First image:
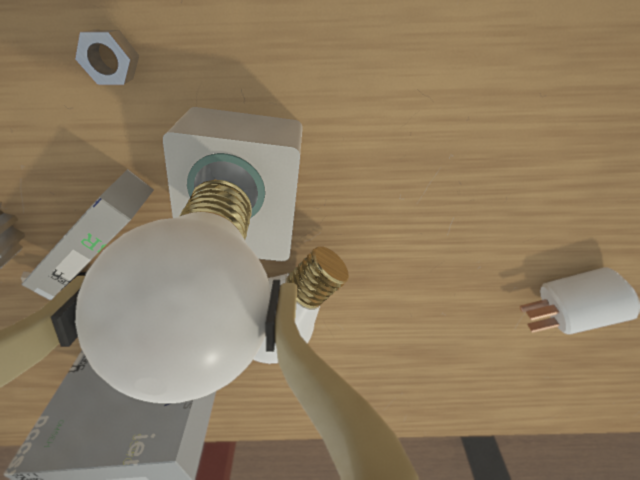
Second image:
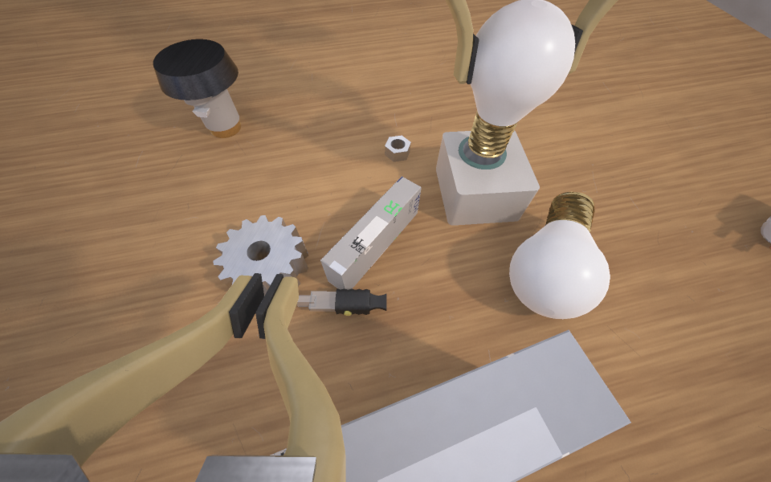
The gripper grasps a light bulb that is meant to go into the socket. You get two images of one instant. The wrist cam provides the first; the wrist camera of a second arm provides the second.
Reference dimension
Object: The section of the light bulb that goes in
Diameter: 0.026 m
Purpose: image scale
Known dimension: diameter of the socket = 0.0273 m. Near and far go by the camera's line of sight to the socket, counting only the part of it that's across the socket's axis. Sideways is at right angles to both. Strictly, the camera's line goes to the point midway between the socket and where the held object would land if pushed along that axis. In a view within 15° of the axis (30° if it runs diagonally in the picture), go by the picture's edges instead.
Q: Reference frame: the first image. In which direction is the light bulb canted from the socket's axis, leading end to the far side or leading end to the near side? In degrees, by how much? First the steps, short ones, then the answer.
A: If it were straight, the light bulb would be seen about 34° from end-on
It's seen about 33° from end-on
Its tail end leans 34 - 33 = 1° to the near side, so its leading end points to the far side
Answer: Far side, 1 deg
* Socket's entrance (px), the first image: (226, 191)
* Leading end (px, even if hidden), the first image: (221, 205)
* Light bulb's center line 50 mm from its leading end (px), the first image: (189, 289)
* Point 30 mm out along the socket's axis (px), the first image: (209, 230)
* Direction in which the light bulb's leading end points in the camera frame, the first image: [-0.02, -0.59, 0.81]
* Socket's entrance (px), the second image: (482, 150)
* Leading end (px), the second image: (486, 145)
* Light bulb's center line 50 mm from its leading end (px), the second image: (513, 73)
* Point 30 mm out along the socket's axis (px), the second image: (495, 113)
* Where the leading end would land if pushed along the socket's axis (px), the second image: (483, 154)
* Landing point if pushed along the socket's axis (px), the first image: (225, 197)

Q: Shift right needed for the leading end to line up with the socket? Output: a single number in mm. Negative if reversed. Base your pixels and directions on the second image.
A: -1.1

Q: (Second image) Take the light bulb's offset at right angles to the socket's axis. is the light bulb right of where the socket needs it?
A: yes
